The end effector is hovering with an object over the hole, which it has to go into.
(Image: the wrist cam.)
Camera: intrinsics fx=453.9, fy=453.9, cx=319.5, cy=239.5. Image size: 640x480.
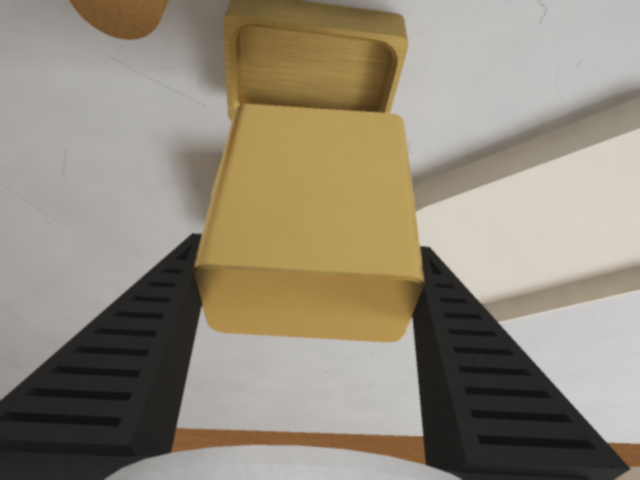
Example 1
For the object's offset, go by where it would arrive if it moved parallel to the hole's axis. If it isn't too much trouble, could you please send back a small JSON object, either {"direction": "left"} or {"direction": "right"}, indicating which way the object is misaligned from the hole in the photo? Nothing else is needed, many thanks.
{"direction": "right"}
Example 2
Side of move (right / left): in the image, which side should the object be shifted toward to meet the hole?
Left
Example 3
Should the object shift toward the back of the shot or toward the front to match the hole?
Toward the back
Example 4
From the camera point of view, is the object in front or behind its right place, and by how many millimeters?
In front, 2.6 mm
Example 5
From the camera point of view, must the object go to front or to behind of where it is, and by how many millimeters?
To behind, 2.6 mm
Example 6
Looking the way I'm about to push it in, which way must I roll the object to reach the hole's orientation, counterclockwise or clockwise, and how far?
Clockwise, 4°.
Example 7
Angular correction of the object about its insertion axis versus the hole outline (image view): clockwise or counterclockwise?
clockwise
